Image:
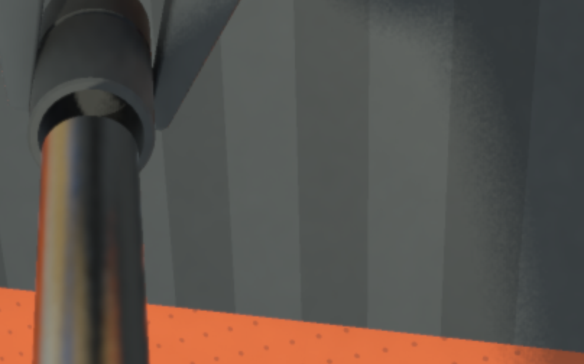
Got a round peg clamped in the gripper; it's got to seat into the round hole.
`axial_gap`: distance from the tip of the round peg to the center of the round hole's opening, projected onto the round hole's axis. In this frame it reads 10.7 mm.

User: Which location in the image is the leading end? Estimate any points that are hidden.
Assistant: (89, 156)
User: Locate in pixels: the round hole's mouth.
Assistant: (91, 138)
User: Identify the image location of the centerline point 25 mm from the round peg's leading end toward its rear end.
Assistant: (90, 310)
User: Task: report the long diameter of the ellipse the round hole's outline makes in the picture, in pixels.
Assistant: 107 px
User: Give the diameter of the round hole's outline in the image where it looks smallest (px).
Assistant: 94 px
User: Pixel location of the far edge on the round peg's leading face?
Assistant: (88, 194)
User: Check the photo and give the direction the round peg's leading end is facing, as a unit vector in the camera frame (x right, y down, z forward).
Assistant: [0.01, -0.72, 0.70]
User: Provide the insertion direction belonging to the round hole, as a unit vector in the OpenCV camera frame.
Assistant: [0.03, -0.64, 0.77]
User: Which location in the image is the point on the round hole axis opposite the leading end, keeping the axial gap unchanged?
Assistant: (89, 184)
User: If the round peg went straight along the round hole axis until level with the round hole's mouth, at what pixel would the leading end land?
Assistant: (91, 110)
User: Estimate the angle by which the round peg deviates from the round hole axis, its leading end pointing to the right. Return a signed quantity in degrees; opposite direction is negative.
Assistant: -1
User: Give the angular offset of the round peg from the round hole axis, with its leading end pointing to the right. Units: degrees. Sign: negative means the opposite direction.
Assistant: -1
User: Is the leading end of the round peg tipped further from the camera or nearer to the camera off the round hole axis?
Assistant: nearer
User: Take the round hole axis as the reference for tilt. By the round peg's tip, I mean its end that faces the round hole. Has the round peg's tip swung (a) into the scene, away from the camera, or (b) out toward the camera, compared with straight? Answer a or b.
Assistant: b
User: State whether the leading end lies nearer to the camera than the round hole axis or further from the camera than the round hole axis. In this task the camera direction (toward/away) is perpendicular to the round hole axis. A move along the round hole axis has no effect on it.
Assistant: nearer
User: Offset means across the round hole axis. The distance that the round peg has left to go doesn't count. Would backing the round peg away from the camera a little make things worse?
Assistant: No
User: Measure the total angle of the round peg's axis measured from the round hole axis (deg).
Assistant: 6°
